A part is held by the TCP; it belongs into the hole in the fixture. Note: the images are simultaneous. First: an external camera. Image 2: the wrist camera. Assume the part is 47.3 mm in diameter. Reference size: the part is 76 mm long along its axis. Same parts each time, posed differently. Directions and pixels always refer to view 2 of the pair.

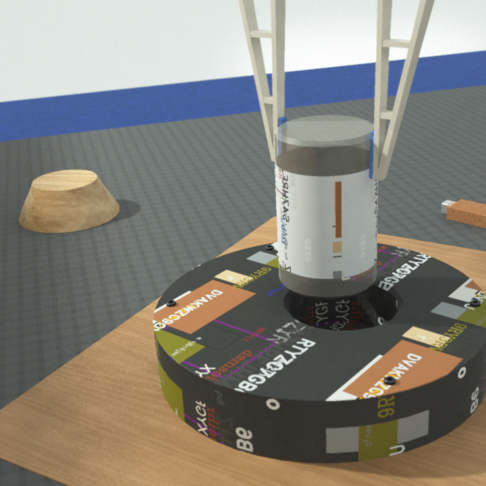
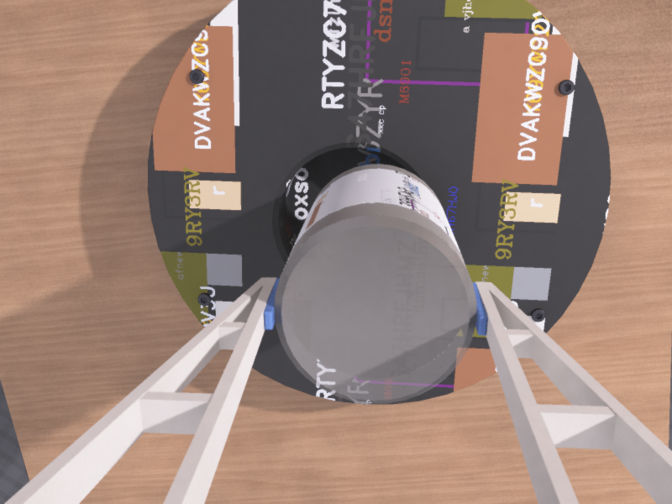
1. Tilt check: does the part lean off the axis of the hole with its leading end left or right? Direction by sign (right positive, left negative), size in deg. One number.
0

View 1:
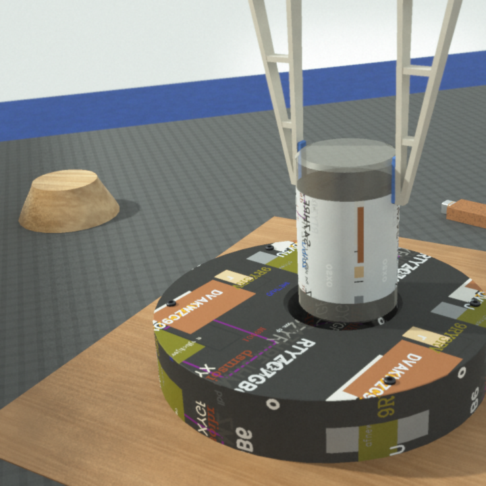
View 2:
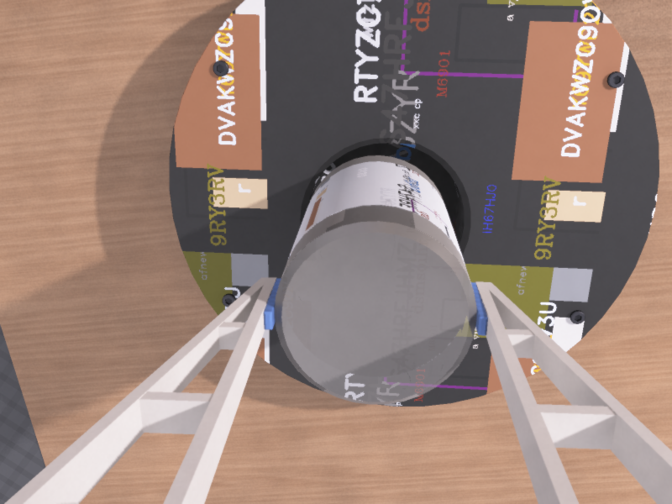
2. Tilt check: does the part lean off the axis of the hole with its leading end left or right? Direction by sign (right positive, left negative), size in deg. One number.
0

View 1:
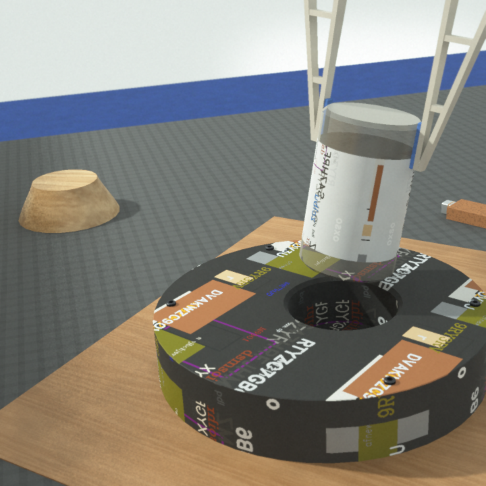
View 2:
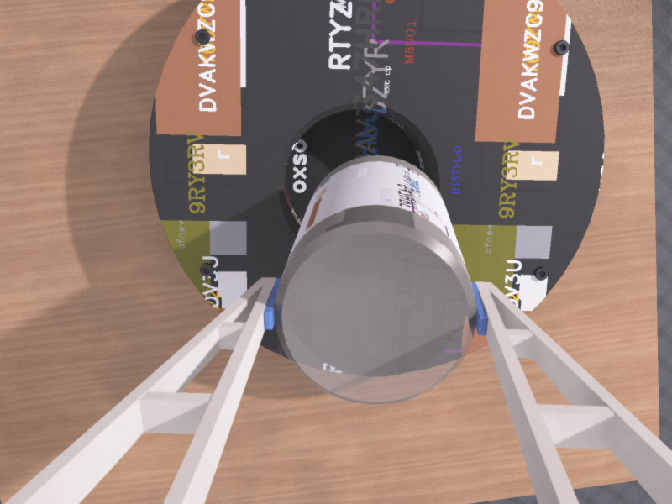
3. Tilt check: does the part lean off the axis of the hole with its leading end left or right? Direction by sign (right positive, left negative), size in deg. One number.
6

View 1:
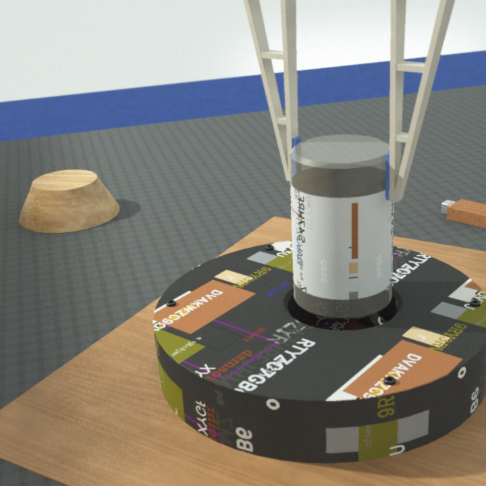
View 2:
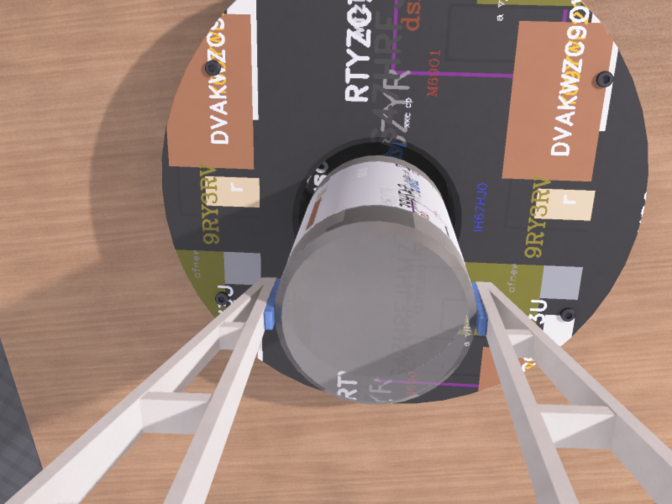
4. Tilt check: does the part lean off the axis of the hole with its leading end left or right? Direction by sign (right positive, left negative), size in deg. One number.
0

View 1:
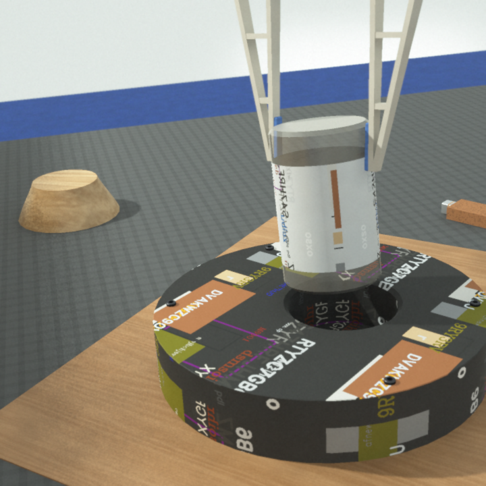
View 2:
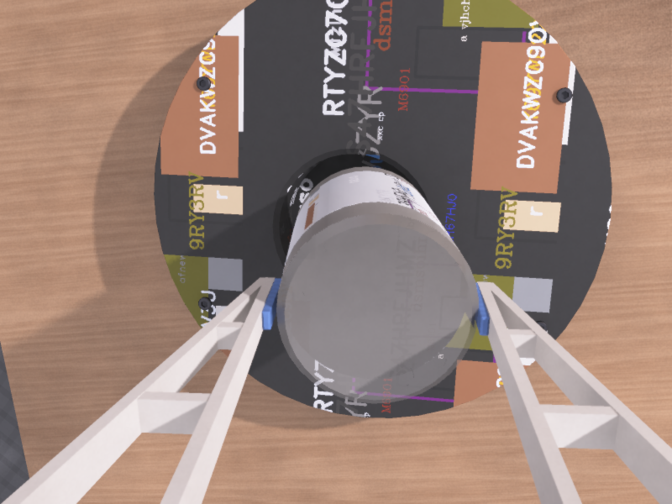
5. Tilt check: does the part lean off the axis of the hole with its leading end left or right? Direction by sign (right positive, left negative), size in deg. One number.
-7

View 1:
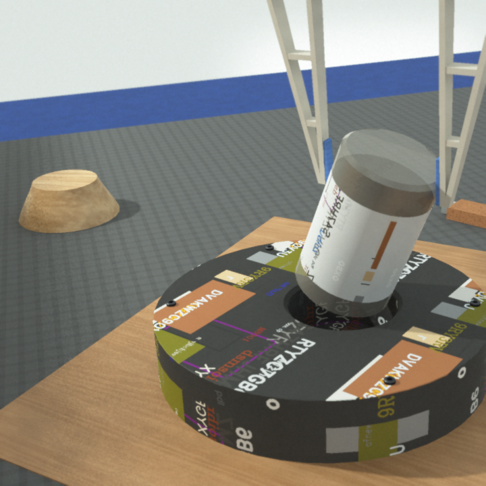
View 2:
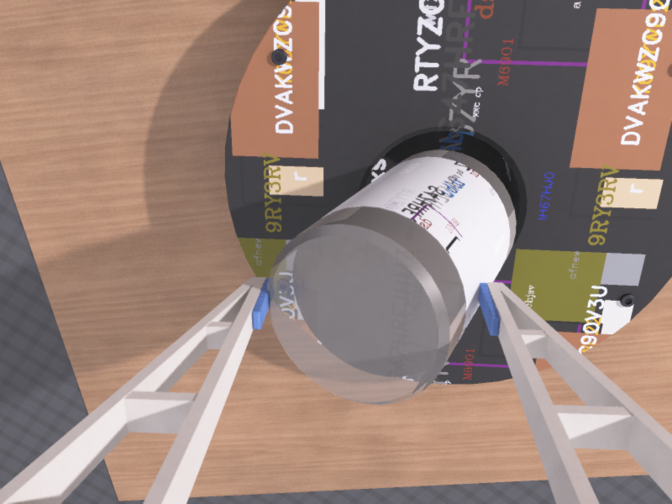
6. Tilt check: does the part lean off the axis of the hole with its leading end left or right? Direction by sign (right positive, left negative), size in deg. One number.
21
